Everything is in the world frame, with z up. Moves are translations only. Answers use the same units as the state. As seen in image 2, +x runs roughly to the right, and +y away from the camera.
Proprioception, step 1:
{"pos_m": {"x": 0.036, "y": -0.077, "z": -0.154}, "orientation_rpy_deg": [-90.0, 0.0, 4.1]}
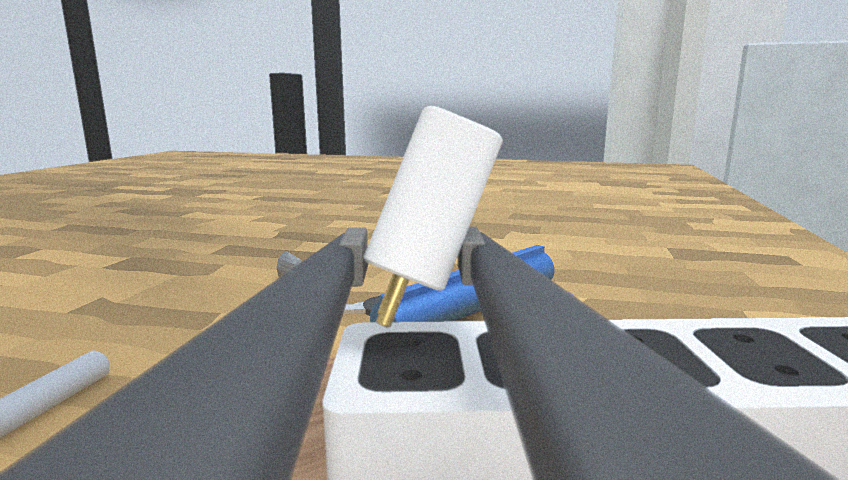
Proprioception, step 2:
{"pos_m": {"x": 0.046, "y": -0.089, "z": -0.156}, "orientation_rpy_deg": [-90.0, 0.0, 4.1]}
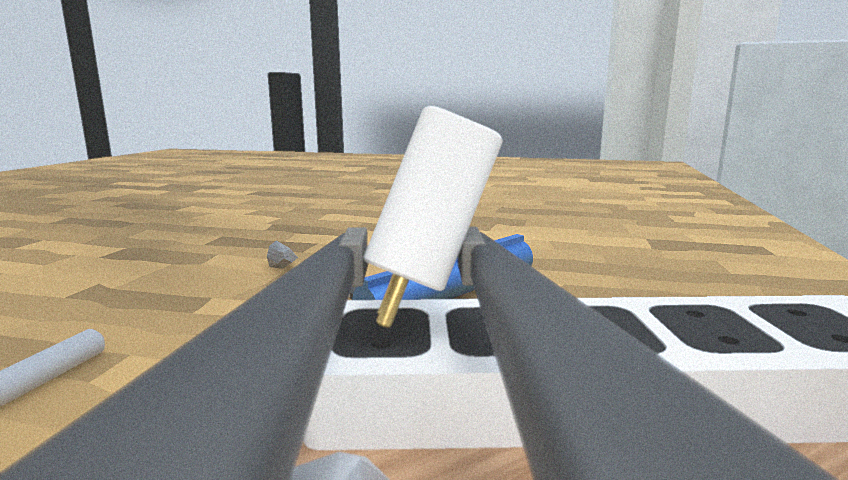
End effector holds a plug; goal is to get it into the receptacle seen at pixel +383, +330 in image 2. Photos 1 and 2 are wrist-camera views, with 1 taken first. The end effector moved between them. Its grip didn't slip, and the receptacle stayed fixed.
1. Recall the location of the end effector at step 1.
{"x": 0.036, "y": -0.077, "z": -0.154}
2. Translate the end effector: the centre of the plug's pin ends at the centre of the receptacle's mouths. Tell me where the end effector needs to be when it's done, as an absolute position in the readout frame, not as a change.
{"x": 0.046, "y": -0.088, "z": -0.160}
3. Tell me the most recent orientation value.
[-90.0, 0.0, 4.1]
